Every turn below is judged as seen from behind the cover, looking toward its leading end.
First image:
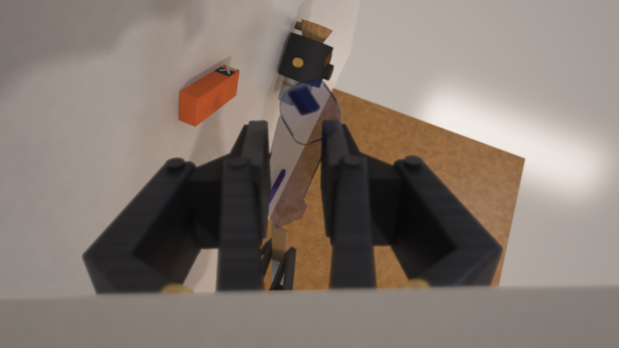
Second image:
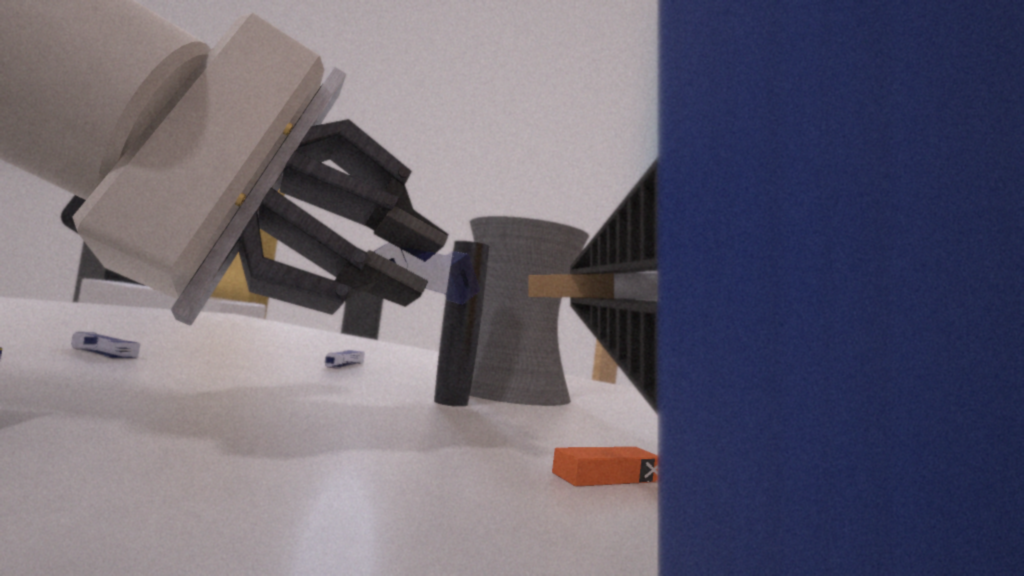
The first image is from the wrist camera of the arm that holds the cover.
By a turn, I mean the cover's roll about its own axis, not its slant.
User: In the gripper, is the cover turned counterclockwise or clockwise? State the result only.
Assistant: Counterclockwise
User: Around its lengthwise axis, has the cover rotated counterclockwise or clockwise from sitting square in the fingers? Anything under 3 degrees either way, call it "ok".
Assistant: Counterclockwise
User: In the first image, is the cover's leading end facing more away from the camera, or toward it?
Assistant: Away
